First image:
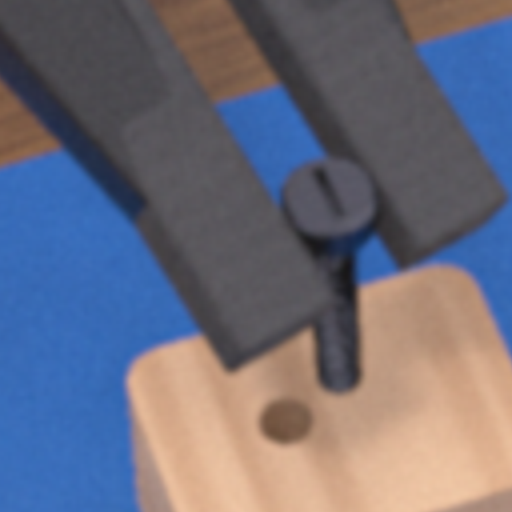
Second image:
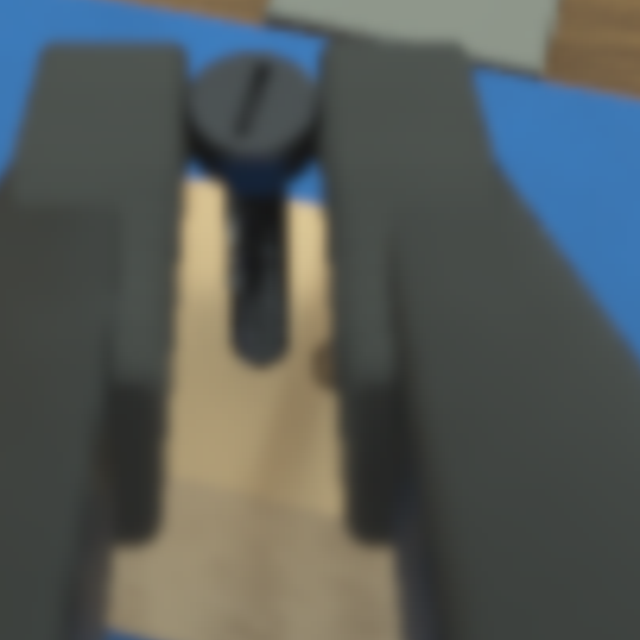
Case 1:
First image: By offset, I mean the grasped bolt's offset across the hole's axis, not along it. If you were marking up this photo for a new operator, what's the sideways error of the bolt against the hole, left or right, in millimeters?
Right, 5.5 mm
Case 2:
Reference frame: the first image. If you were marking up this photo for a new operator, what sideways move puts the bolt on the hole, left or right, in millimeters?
Left, 5.5 mm
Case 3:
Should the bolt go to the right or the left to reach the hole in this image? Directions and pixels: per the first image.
The left
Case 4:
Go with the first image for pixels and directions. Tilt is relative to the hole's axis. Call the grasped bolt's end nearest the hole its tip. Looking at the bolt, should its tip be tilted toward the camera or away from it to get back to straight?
away
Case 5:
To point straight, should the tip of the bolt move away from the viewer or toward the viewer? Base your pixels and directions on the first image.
away
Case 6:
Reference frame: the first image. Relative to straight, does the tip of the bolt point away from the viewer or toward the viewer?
toward
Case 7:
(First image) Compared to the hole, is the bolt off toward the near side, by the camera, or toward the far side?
Toward the far side, 3.6 mm.
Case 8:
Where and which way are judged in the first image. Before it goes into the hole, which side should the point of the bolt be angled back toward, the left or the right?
It should be angled back toward the left.
